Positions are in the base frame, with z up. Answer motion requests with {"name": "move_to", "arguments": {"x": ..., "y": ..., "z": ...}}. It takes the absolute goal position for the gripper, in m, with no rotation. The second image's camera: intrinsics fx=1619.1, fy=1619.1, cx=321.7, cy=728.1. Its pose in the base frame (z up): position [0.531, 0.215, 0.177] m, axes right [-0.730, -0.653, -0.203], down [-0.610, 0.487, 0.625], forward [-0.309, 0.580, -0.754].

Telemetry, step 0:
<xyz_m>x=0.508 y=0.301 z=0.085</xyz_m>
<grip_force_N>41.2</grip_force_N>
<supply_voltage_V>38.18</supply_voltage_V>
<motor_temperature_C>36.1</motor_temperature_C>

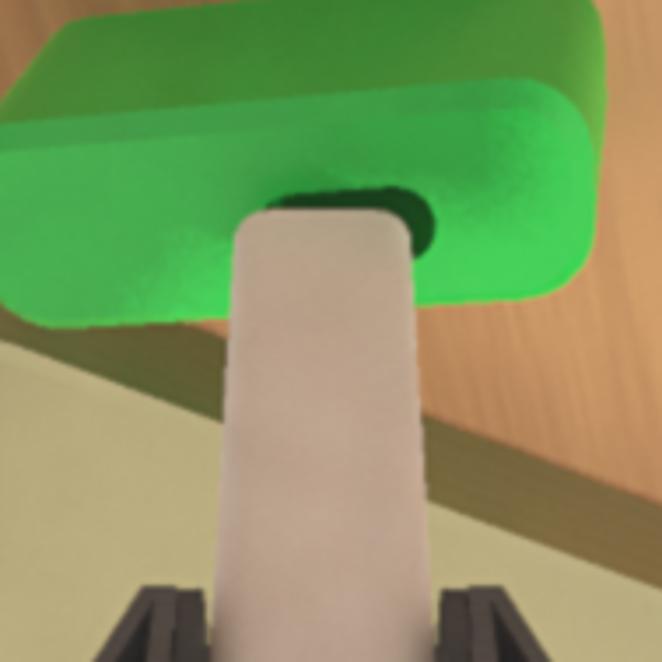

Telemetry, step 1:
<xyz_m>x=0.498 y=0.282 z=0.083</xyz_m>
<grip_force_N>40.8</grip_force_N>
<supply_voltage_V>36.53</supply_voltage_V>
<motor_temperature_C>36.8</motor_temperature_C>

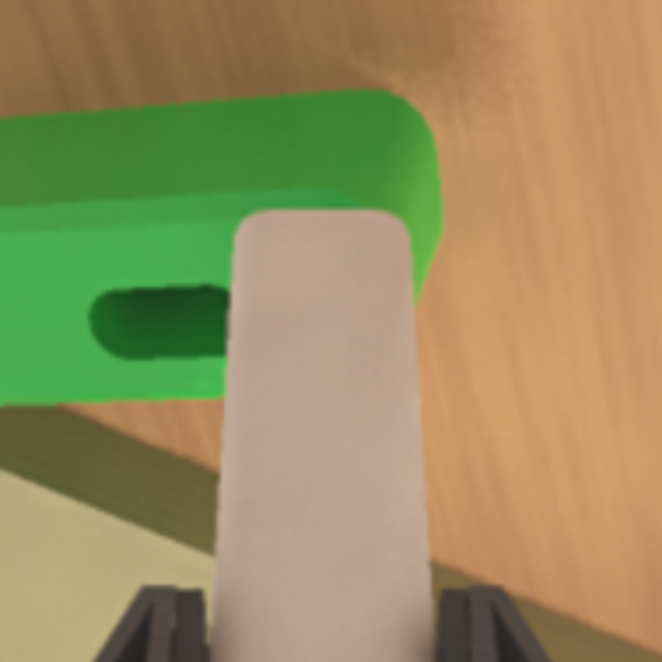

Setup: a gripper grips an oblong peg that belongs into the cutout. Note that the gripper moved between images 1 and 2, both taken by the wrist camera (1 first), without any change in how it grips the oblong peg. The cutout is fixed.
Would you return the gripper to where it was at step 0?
{"name": "move_to", "arguments": {"x": 0.508, "y": 0.301, "z": 0.085}}
